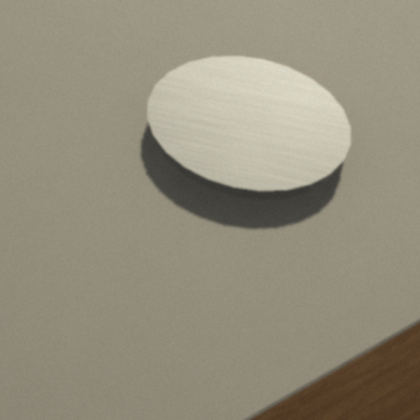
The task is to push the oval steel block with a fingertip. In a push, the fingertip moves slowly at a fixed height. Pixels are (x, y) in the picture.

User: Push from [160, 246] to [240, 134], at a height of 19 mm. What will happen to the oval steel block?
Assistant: It slides along with almost no turn.
